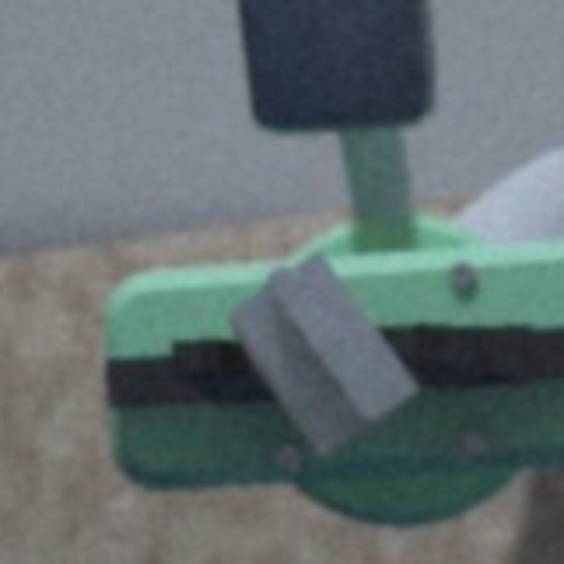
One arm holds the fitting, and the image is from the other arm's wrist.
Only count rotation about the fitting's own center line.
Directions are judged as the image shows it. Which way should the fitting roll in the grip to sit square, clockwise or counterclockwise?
Clockwise
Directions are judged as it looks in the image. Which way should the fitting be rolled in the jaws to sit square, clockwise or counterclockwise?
Clockwise
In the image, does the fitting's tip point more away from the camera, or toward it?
Toward
